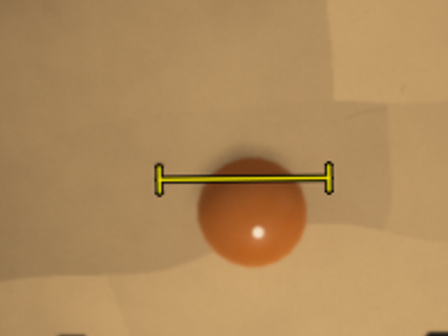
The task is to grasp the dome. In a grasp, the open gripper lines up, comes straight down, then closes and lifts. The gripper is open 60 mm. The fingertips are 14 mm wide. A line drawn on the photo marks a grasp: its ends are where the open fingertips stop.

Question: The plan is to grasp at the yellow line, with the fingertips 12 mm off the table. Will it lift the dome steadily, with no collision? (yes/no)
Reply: no
